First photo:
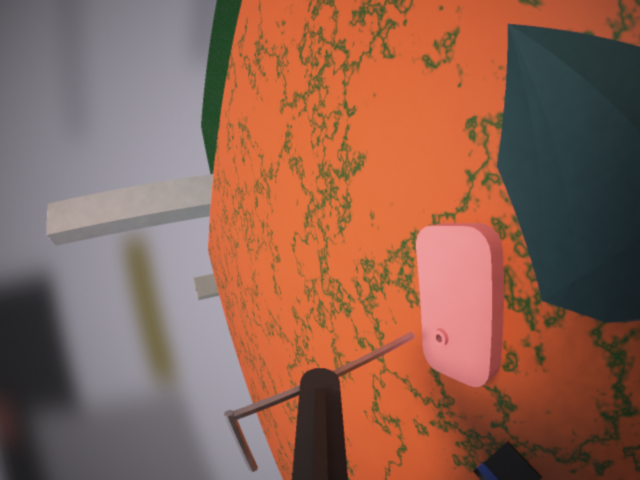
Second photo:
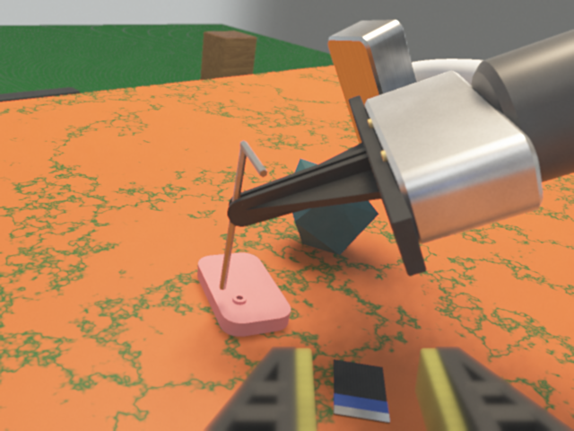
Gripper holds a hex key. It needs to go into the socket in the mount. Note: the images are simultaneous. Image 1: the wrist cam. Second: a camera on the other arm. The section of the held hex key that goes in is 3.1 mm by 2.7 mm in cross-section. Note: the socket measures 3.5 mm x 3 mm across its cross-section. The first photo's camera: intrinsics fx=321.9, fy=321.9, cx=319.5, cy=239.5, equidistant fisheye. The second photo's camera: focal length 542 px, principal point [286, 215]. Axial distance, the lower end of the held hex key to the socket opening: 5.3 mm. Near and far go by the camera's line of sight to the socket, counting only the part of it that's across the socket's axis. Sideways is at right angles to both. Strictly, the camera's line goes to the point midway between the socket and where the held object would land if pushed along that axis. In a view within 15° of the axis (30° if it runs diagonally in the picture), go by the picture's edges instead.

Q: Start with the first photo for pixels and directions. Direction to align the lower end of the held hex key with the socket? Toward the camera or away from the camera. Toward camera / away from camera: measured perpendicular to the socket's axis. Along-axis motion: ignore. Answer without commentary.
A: toward

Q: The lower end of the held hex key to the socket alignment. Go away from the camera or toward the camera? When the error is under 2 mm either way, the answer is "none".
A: toward

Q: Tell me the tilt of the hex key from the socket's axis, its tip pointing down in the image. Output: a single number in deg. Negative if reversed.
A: -3.3

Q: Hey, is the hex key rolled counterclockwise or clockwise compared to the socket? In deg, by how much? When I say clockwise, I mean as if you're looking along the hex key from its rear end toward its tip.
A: Hard to tell from this view: somewhere between 18.0° clockwise and 23.0° counterclockwise. I'd look again from closer, or from another side.

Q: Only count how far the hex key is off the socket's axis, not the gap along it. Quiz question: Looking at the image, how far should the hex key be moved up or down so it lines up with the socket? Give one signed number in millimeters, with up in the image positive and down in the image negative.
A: -5.5 mm

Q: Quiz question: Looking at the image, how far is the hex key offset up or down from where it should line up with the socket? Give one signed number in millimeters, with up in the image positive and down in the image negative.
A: +5.5 mm
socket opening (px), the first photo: [438, 338]
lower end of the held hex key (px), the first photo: [412, 335]
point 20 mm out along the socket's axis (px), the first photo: [395, 359]
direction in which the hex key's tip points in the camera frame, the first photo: [0.86, -0.23, 0.45]
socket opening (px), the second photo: [239, 297]
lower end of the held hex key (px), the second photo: [222, 288]
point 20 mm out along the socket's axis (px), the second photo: [244, 259]
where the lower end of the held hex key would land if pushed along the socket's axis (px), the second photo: [221, 298]
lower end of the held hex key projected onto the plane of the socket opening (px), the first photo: [422, 330]

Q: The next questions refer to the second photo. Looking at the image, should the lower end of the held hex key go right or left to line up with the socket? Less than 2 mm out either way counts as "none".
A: right

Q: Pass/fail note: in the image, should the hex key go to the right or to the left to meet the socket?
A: To the right
